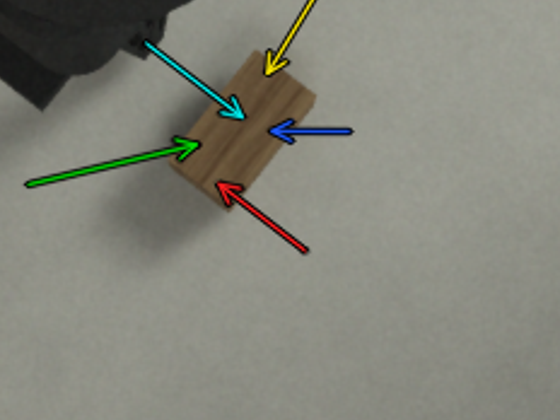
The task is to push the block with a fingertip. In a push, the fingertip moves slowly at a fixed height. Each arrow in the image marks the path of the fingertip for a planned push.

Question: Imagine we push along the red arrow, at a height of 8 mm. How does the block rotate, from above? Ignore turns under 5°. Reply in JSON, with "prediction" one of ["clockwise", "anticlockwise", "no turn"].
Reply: {"prediction": "clockwise"}
